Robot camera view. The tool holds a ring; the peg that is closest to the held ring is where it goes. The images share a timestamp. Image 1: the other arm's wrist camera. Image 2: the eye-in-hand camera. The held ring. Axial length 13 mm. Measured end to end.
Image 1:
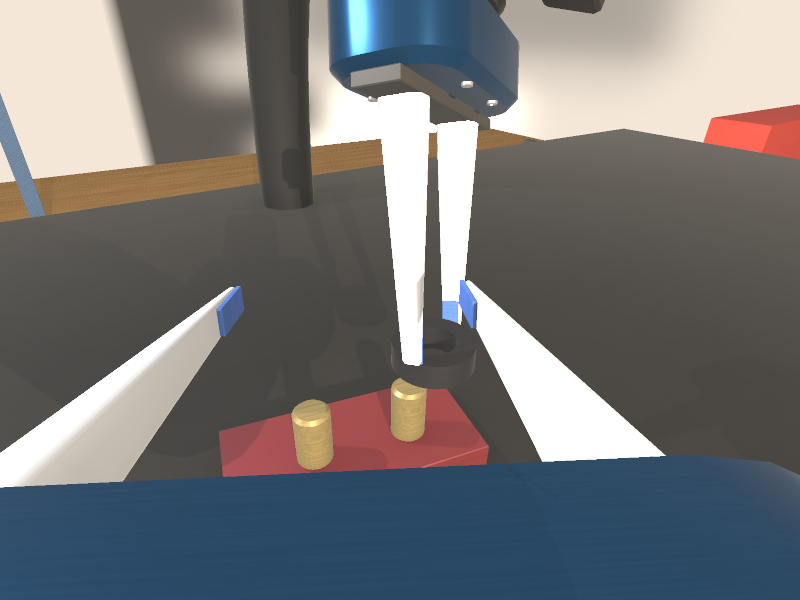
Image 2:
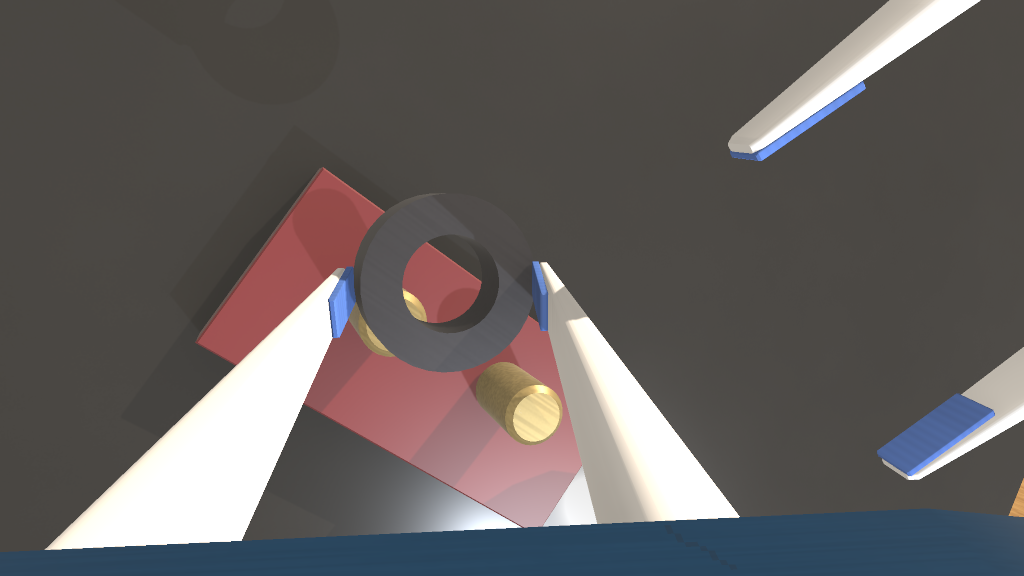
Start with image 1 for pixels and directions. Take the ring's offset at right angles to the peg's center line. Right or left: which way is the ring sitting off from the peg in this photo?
right
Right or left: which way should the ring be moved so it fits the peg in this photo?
left
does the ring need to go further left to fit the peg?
yes
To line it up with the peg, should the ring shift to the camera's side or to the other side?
the other side
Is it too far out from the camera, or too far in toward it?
Too far in toward the camera, 13 mm.
